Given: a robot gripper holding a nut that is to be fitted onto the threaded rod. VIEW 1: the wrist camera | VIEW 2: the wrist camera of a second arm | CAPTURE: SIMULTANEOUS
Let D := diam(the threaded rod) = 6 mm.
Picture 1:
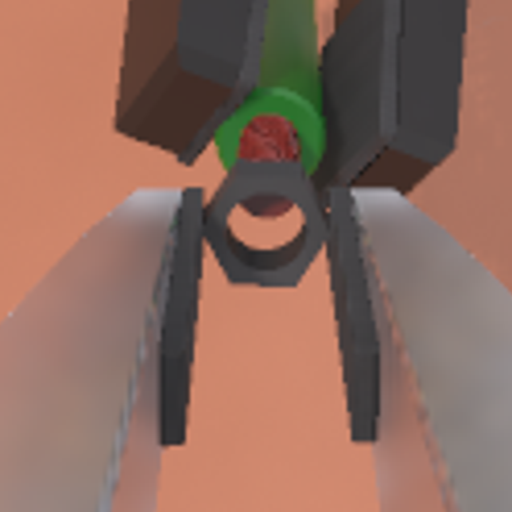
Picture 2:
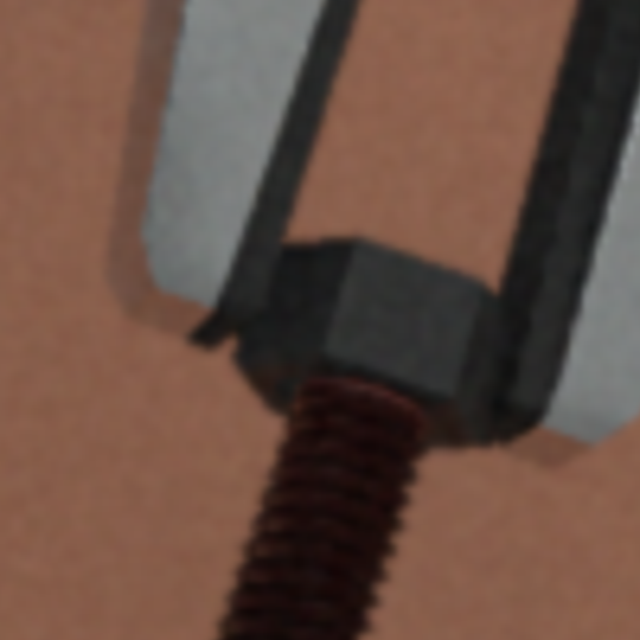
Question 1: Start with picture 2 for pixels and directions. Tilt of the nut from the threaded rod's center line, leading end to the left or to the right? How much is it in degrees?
2° right

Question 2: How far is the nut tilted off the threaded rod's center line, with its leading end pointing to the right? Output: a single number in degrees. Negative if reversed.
2

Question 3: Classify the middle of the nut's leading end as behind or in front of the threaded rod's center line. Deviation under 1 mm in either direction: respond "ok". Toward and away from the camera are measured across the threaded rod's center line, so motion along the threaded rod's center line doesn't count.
behind

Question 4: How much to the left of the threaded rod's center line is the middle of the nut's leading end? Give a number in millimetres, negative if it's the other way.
0.4
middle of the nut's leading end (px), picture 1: [265, 212]
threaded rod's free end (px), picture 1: [266, 188]
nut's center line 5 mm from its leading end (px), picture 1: [266, 231]
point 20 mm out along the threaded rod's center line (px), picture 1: [261, 274]
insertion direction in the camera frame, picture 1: [-0.05, -0.17, 0.98]
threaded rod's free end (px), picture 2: [366, 405]
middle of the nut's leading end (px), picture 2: [355, 409]
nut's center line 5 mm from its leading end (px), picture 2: [390, 289]
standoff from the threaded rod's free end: 0.3 mm
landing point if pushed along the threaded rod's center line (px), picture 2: [352, 416]
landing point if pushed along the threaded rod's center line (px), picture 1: [265, 210]
